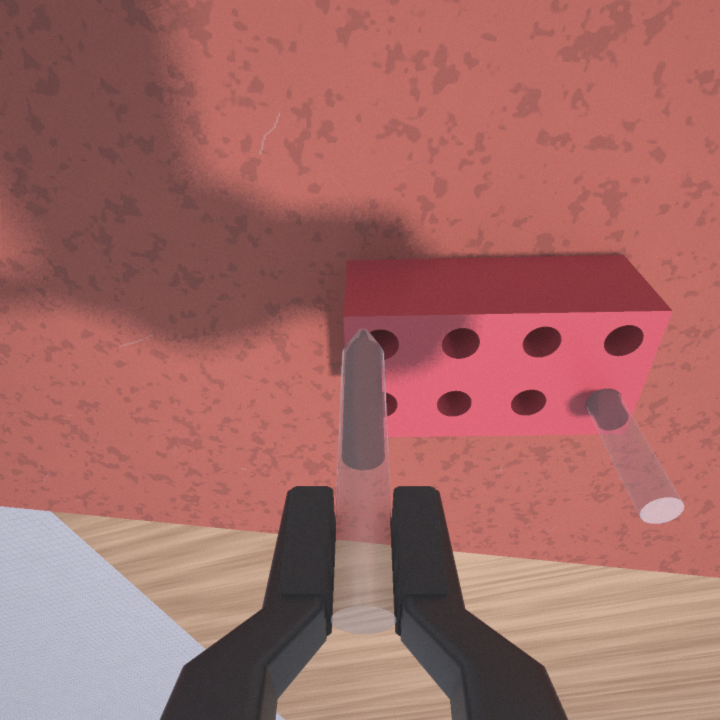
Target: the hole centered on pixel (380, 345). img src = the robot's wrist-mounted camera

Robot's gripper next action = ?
Tilt the held vial's back end 4 deg nearer to the camera, pivoting on its leading end. Move the held vial 0.57 cm to the right and 1.24 cm further from the camera. Then push it straight in.
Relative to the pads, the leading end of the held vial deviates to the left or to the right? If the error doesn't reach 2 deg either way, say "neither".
neither
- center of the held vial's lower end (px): (363, 332)
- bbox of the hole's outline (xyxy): [361, 329, 398, 360]
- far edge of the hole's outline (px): (380, 360)
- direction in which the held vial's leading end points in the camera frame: [0.00, -0.66, 0.75]
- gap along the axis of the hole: 0.98 cm
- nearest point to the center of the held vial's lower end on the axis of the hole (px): (380, 361)
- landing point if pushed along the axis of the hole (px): (363, 315)
